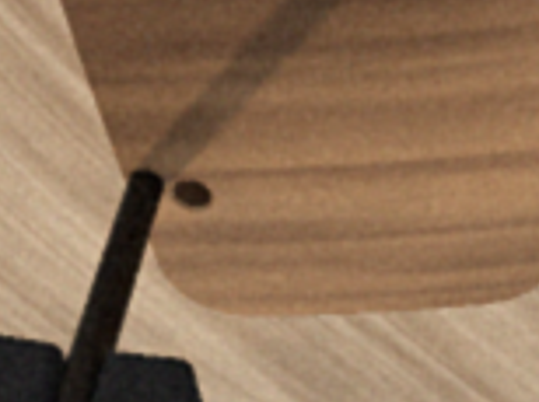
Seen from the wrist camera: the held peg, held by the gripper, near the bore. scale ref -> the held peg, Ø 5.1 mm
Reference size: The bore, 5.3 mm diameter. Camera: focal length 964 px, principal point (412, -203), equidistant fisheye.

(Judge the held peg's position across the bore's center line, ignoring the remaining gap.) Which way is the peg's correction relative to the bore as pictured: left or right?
Right
